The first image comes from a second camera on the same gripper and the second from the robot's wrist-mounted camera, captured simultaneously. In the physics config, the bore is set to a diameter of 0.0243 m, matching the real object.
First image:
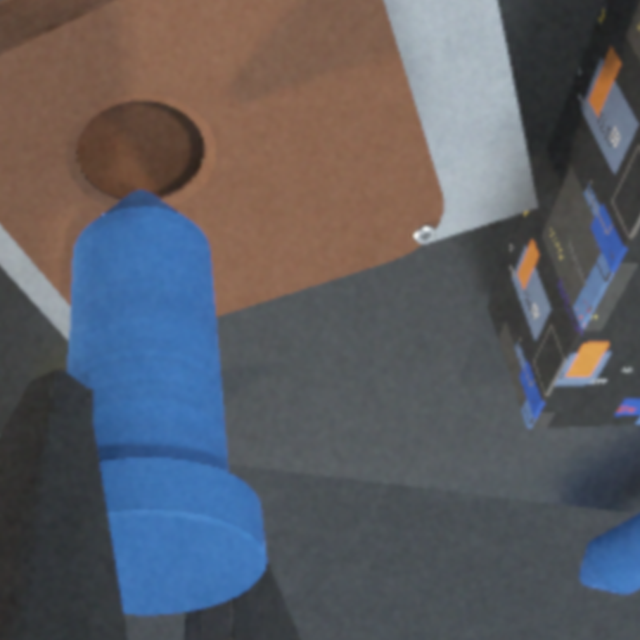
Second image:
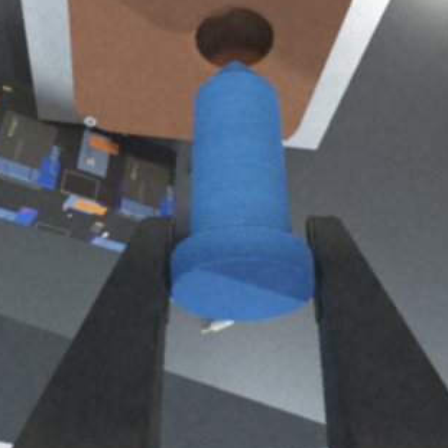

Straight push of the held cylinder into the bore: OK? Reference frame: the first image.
Yes. It's lined up and straight, so slide it straight in.
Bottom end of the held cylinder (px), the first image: [140, 201]
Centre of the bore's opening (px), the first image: [140, 157]
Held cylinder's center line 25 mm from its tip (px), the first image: [142, 306]
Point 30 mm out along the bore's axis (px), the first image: [143, 275]
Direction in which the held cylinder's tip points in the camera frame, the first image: [0.00, -0.79, 0.61]
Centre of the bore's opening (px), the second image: [234, 42]
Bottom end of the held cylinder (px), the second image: [235, 68]
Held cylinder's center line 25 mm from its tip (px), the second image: [237, 132]
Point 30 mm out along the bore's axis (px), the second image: [236, 113]
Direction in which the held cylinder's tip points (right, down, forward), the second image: [-0.01, -0.79, 0.61]
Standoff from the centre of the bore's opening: 12.0 mm
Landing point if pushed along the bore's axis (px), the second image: [234, 41]
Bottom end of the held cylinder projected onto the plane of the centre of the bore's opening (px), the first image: [139, 157]
